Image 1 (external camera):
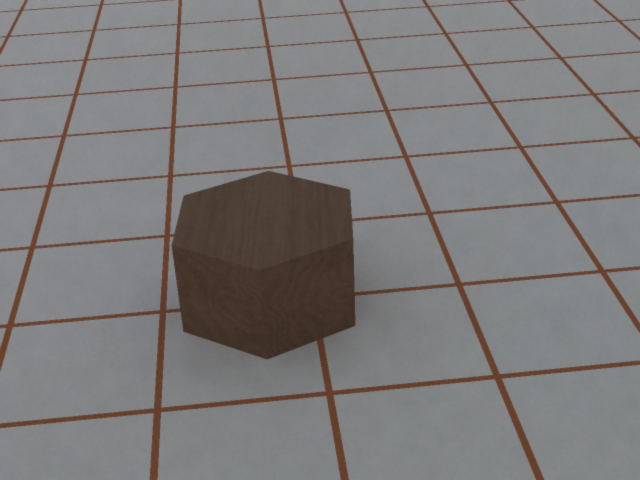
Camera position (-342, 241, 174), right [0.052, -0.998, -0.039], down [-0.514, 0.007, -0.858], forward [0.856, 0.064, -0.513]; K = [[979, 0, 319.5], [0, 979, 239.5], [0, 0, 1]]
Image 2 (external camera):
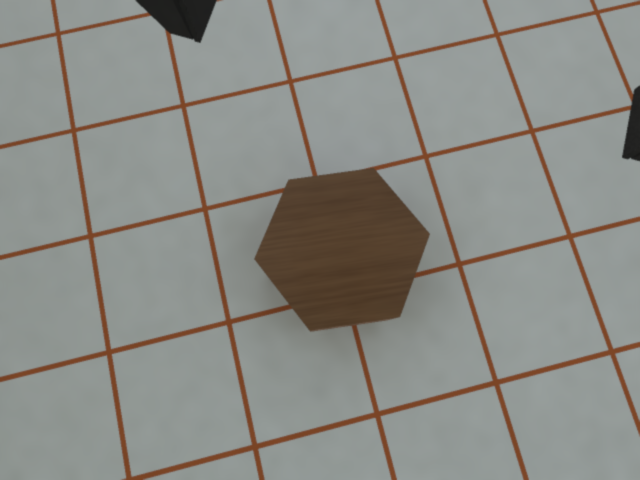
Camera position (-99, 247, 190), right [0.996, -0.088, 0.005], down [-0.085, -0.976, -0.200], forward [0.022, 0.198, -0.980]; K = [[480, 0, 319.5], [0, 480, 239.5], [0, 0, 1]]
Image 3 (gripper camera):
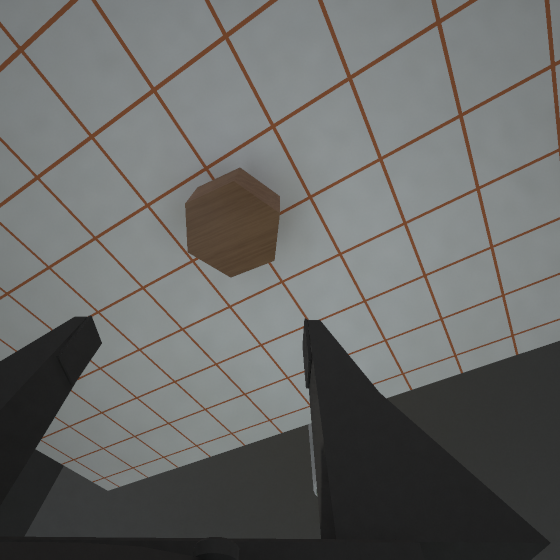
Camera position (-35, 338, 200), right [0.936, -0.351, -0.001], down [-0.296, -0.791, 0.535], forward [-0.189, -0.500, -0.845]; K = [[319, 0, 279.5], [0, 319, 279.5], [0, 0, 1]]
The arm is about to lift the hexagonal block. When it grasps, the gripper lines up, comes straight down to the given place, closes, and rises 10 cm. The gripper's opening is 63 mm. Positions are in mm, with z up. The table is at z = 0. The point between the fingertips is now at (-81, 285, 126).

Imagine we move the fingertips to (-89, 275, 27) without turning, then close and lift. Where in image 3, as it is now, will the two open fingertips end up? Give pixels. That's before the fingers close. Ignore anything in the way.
(179, 232) and (286, 233)

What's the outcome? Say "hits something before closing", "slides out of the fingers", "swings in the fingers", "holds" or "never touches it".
holds
